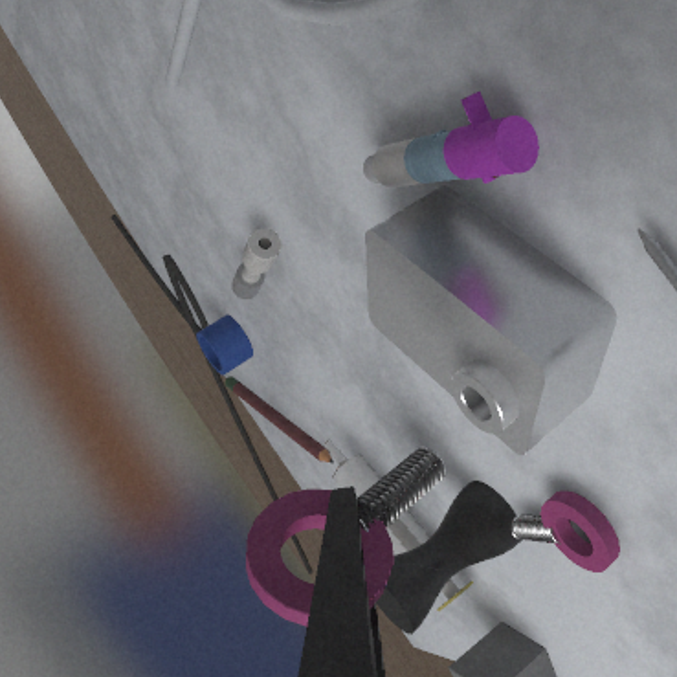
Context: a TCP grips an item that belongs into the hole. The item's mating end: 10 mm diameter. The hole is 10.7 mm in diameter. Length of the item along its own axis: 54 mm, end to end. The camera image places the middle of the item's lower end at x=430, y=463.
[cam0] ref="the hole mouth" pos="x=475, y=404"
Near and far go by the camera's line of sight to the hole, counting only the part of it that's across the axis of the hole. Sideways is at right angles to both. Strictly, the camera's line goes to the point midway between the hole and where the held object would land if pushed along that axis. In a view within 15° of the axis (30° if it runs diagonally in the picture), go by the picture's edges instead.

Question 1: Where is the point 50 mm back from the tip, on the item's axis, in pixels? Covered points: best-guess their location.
x=280, y=586
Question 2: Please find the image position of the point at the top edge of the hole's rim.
x=463, y=388
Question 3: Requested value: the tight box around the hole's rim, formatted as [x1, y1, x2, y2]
[461, 387, 490, 421]
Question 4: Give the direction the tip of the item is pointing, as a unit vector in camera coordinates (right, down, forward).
[0.72, -0.43, 0.55]
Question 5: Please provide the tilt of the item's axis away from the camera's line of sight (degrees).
56 degrees
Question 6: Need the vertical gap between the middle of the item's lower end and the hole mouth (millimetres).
22 mm
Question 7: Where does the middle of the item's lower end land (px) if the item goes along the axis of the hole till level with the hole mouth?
x=495, y=412
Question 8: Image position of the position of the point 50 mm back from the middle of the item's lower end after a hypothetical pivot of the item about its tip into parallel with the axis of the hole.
x=265, y=586
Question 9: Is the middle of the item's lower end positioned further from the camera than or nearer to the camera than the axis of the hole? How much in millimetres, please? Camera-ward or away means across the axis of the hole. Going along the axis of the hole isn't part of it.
Nearer, 6 mm
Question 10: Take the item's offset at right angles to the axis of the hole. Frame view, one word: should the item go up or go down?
up
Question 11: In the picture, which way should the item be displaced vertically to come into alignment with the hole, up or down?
Up
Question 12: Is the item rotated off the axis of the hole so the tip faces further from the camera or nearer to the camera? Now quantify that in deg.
Further, 13 degrees
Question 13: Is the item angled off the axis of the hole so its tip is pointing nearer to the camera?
No
